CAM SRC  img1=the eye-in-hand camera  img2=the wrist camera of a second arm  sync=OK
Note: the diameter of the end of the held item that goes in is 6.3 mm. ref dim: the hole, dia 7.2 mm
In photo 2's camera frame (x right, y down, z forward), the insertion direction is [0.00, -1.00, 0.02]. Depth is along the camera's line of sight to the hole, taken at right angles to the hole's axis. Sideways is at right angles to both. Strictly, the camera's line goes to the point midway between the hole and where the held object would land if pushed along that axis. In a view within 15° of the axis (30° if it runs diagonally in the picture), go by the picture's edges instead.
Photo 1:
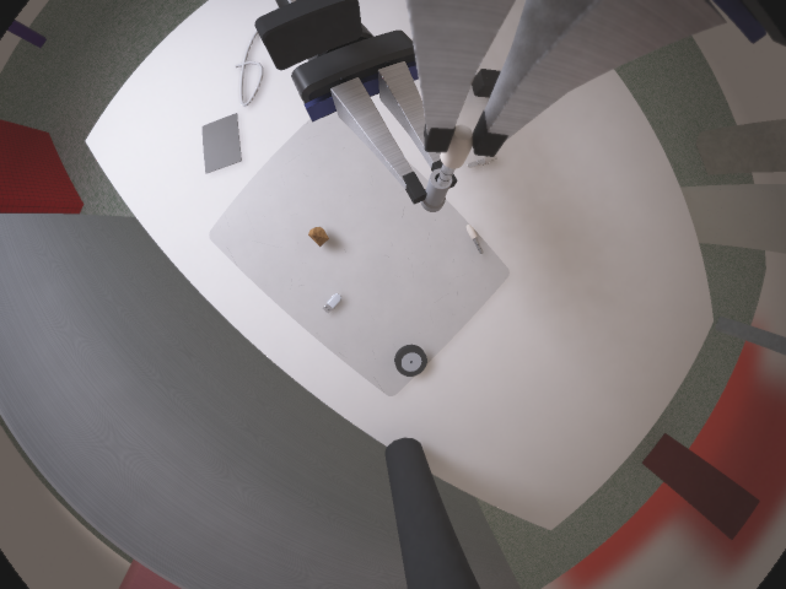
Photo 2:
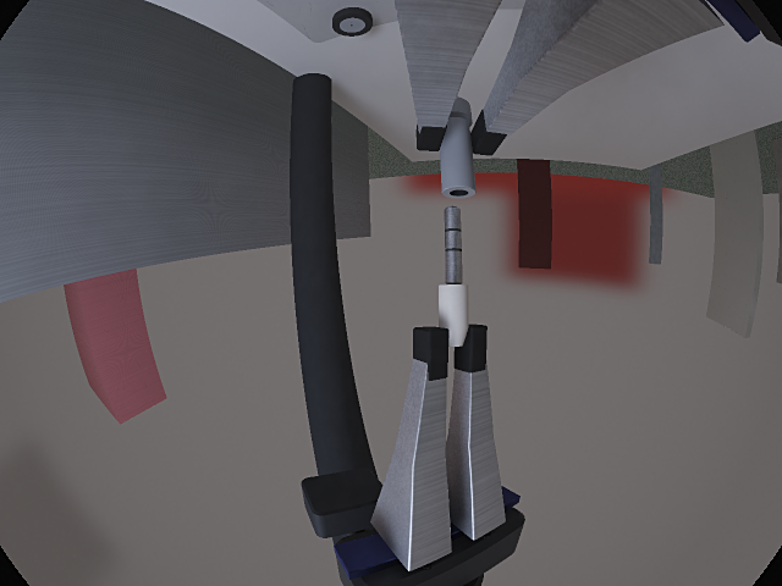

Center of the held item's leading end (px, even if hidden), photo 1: [442, 182]
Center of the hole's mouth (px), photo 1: [441, 178]
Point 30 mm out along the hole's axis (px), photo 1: [450, 154]
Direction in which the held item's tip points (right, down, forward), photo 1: [0.01, 0.01, 1.00]
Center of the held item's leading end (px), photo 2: [452, 207]
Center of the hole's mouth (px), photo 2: [459, 193]
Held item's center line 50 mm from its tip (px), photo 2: [453, 338]
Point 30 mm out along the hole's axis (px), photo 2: [461, 271]
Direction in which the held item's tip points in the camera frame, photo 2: [0.00, -1.00, 0.02]
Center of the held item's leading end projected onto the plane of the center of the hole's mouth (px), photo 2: [451, 196]
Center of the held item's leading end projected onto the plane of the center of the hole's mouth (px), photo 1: [441, 185]
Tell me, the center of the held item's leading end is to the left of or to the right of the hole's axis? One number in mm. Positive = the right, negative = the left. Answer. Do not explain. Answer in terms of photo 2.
-3
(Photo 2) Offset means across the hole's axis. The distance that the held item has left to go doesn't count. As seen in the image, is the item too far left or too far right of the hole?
Too far left
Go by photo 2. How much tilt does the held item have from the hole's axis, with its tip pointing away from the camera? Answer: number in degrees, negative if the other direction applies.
0
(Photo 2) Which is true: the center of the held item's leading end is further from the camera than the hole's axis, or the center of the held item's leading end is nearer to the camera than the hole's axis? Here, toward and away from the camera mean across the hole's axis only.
Further
